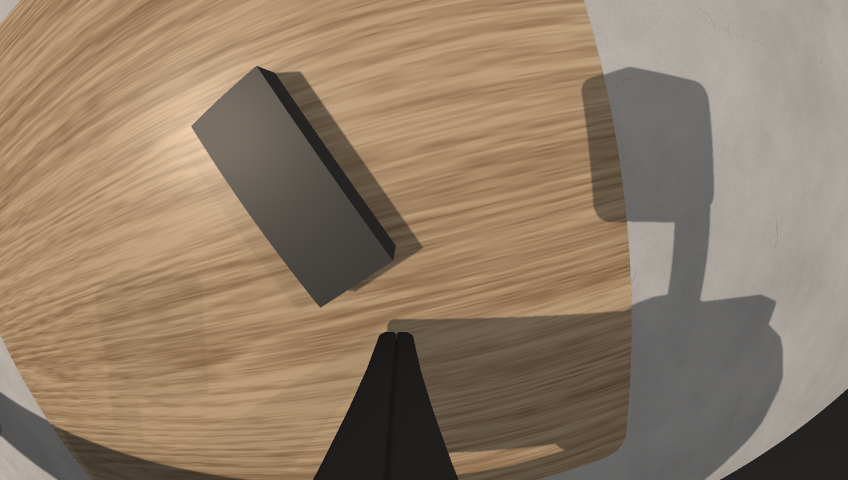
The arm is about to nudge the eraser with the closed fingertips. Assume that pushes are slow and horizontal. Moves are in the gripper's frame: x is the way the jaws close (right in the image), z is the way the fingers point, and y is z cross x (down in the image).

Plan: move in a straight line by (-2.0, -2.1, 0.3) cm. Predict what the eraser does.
It slides, and turns clockwise by about 10° (seen from above).
